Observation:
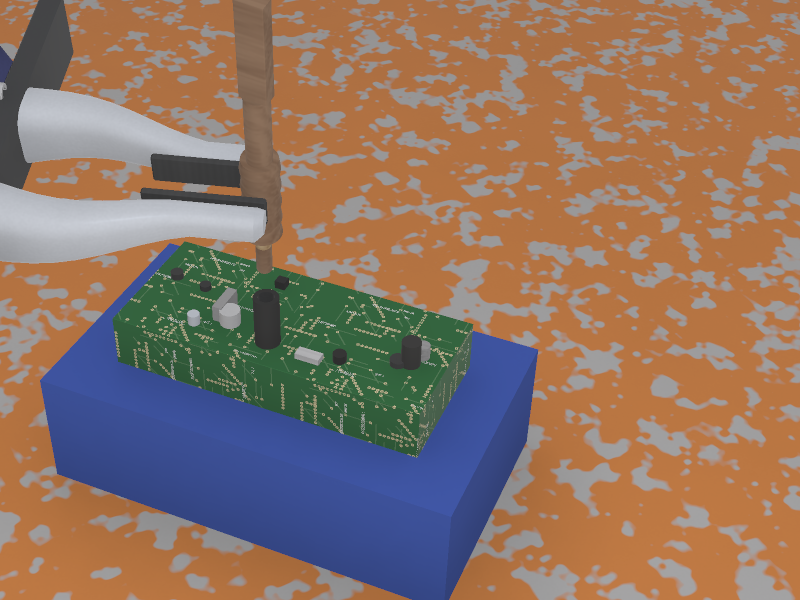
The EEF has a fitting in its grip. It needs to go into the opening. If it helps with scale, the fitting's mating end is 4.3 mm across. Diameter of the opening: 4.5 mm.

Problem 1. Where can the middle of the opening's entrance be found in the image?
(266, 297)
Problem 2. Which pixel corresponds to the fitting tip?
(264, 268)
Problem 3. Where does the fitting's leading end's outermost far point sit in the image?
(264, 262)
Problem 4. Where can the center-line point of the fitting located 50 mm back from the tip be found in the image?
(258, 130)
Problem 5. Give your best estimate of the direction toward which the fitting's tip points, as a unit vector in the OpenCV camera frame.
[-0.05, 0.63, 0.77]
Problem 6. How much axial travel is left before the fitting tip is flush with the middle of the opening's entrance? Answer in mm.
9.9 mm
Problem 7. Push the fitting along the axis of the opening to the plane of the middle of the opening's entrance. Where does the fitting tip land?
(265, 297)
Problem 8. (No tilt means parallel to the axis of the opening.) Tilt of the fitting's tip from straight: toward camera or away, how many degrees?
Away, 12°
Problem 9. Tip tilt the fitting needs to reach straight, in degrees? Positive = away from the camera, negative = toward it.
-12°
